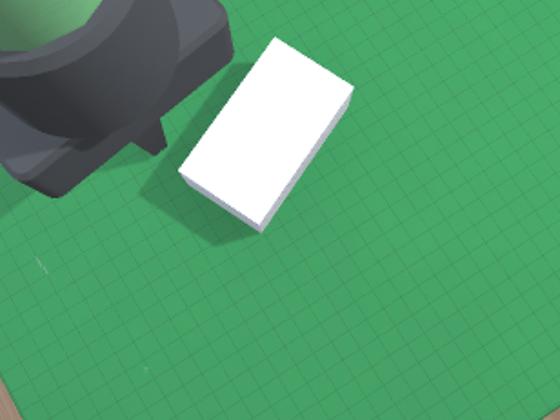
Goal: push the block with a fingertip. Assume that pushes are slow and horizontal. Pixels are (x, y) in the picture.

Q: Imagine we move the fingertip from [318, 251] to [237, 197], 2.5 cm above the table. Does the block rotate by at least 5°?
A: Yes.

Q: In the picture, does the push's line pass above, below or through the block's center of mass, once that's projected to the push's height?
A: Below it

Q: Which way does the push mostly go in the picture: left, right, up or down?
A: left
